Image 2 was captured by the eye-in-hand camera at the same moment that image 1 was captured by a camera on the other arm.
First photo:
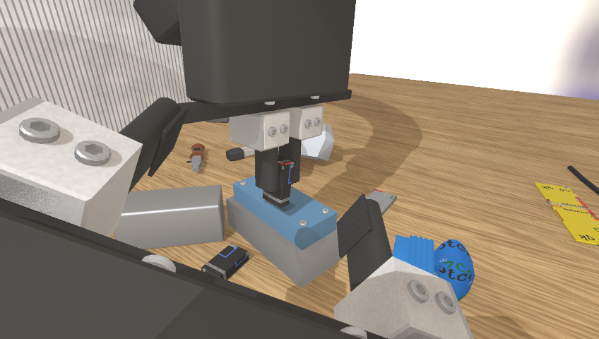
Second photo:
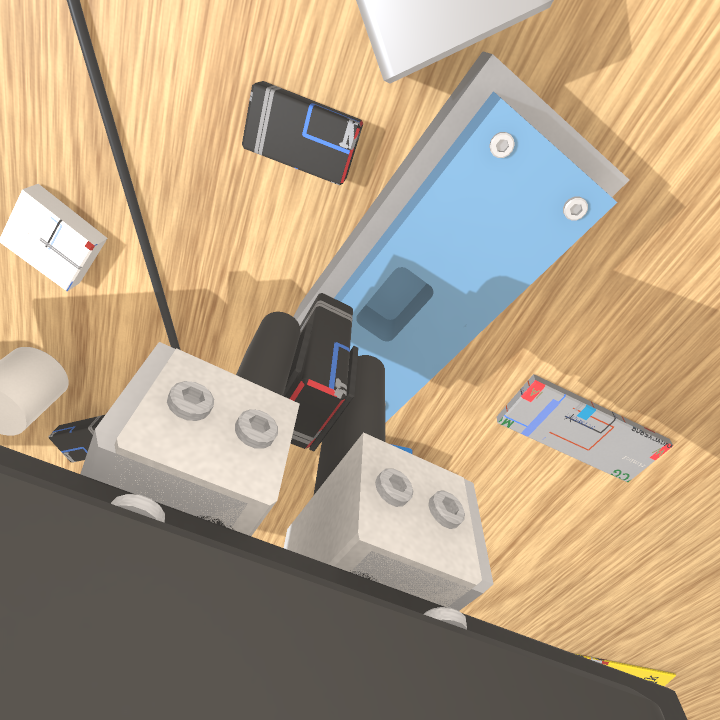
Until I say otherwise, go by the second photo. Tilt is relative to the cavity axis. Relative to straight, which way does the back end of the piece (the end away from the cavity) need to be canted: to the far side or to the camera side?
Camera side
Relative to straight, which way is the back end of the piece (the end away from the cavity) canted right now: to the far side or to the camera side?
Far side
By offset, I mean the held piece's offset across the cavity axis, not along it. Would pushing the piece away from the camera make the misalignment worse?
Yes
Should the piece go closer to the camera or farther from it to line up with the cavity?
Closer
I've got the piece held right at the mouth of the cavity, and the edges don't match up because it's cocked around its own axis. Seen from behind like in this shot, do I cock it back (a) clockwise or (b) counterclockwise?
a
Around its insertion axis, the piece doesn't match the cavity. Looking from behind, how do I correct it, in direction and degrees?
Clockwise by 6°
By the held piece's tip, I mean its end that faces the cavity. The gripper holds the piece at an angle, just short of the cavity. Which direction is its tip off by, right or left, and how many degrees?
Left, 7 degrees
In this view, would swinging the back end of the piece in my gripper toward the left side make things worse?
No
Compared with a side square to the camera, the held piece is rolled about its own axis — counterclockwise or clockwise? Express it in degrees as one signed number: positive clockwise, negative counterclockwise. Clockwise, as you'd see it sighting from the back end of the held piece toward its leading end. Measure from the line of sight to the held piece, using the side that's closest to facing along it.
18
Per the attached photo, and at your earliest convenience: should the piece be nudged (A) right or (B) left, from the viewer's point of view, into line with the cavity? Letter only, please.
A
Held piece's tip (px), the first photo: [275, 201]
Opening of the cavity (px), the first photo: [281, 203]
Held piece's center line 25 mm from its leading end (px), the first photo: [279, 163]
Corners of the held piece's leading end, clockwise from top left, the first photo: [263, 198], [271, 195], [287, 204], [280, 208]
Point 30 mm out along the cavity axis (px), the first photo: [281, 162]
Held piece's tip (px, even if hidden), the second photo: [320, 325]
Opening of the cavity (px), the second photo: [393, 306]
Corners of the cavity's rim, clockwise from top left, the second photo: [399, 263], [437, 291], [388, 344], [352, 320]
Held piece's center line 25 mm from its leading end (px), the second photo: [307, 404]
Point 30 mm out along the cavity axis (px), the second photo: [381, 382]
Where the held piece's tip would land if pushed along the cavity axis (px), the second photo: [329, 303]
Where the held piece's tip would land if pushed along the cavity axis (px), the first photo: [275, 216]
